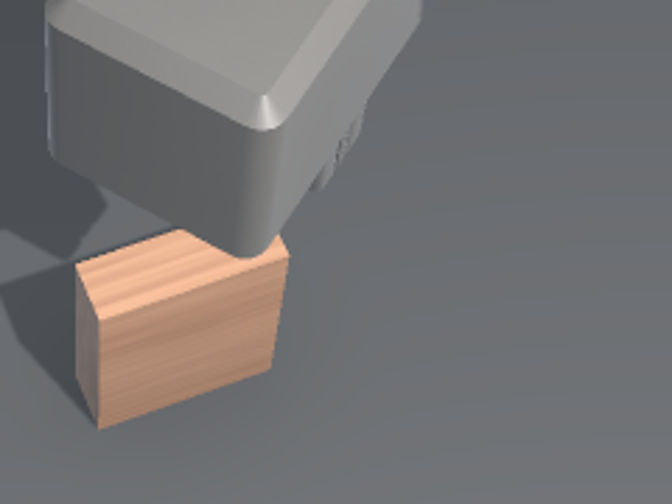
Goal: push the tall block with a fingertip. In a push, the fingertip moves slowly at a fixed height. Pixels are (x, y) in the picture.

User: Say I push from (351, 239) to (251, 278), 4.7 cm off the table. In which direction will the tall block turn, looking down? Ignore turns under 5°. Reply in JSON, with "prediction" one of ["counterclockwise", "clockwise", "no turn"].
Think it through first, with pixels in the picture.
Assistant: In the picture, it goes mostly left.
The center of mass is at (177, 319). Projected to the push's height, it's at (178, 306).
The push's line passes through the center of mass.
Pushing left, through the center of mass, slides it with almost no turn.
Answer: {"prediction": "no turn"}
